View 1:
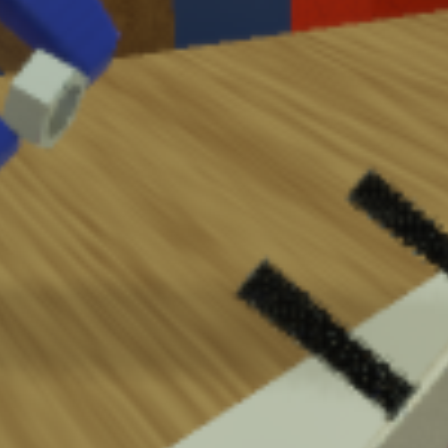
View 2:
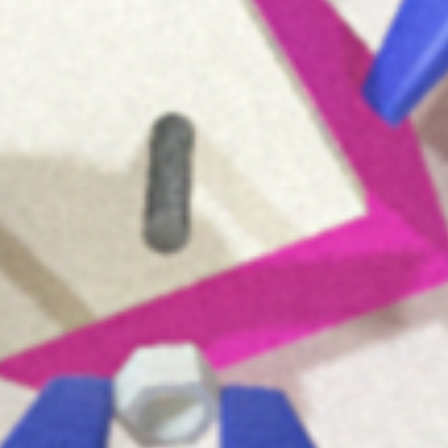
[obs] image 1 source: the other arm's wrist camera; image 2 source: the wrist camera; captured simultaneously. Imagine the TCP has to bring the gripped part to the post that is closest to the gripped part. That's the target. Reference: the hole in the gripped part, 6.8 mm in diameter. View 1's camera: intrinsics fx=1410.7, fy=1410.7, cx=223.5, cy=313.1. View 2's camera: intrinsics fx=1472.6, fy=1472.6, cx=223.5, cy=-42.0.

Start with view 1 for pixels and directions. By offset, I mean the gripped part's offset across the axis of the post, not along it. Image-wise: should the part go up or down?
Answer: Down

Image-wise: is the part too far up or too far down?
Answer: Too far up

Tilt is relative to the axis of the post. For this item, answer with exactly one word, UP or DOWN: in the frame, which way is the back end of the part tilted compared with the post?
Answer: DOWN

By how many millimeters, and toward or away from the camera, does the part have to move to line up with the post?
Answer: 4.4 mm away from the camera.
